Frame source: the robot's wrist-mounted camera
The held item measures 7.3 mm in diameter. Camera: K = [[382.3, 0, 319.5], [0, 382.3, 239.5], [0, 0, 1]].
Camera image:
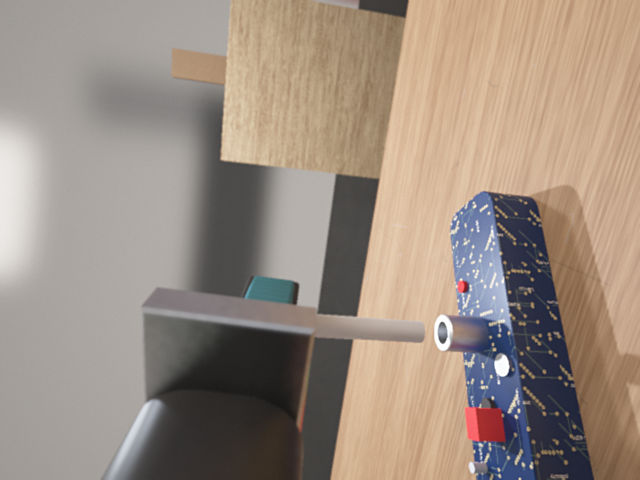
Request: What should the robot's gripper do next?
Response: It's lined up and straight, so guide it straight in.
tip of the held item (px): [420, 332]
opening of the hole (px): [442, 332]
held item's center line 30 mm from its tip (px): [335, 326]
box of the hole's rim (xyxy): [437, 320, 448, 344]
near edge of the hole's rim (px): [448, 333]
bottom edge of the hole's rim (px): [442, 344]
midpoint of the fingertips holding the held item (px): [271, 310]
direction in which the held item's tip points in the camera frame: [0.98, 0.10, 0.15]
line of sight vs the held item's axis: 66 degrees
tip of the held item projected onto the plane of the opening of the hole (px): [442, 333]
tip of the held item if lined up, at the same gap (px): [420, 331]
